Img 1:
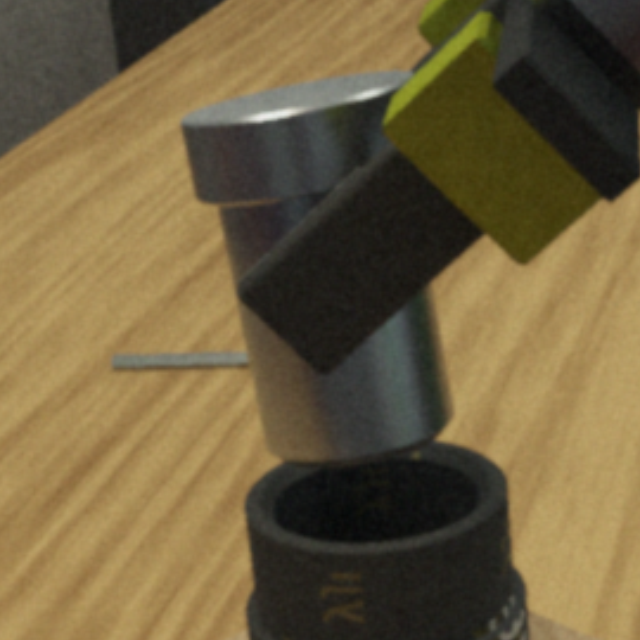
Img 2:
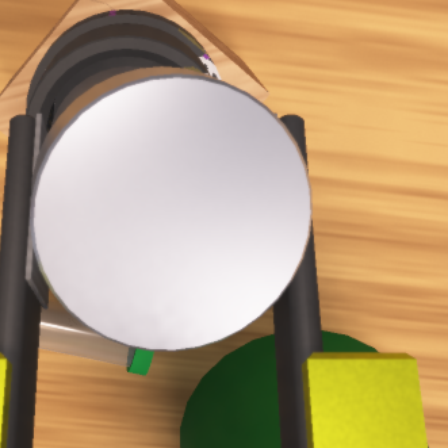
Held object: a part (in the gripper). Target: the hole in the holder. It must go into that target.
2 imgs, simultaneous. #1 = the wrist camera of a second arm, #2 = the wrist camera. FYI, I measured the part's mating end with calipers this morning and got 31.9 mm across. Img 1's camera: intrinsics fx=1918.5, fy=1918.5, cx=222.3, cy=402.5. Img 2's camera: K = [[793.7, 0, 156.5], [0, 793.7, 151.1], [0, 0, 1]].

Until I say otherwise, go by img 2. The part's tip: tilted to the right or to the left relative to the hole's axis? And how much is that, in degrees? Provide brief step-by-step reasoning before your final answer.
Tip at (127, 144)
50 mm back along its center line: (166, 203)
If it were straight, that would be at (127, 239)
The difference has a component of 38.7 px to the right
At about 6.99 px/mm, that's 38.7 / 6.99 = 5.5 mm
Its back end leans asin(5.5 / 50) = 6° that way, so its tip points to the left
Answer: left, 6 deg

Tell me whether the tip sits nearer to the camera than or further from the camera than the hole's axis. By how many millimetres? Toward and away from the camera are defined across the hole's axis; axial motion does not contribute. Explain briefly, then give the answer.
Img 2: tip at (127, 144), hole at (126, 138)
Img 1: tip at (361, 439), hole at (374, 490)
Let g be the gap along the axis, d the offset away from img 2's camera, and s the offset to the right in img 2
s ≈ 0.1 mm
In img 2 it looks 1.1 mm out along the axis: 0.27 g + 0.96 d = 1.1
In img 1 it looks 8.6 mm out along the axis: 0.9 g - 0.07 d + 0.42 s = 8.6
Solving: g = 9.4 mm, d = -1.5 mm
Answer: nearer, 1.5 mm

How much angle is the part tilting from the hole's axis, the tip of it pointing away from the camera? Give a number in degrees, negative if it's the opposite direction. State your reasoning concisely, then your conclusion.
Tip at (127, 144)
50 mm back along its center line: (166, 203)
If it were straight, that would be at (127, 239)
The difference has a component of 34.5 px nearer to the camera
At about 6.53 px/mm, that's 34.5 / 6.53 = 5.3 mm
Its back end leans asin(5.3 / 50) = 6° that way, so its tip points further from the camera
Answer: 6
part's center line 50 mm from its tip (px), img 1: (306, 144)
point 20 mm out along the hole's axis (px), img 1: (364, 380)
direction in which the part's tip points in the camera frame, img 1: [0.20, 0.95, 0.25]
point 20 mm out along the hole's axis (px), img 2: (126, 166)
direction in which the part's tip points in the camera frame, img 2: [-0.15, -0.18, 0.97]
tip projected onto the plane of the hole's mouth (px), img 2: (127, 132)
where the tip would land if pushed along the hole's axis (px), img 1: (366, 490)

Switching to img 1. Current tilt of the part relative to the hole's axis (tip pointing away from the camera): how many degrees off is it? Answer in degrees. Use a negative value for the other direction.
-7

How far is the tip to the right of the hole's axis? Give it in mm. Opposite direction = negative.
-1.4

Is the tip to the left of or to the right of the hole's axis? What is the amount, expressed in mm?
left, 1.4 mm
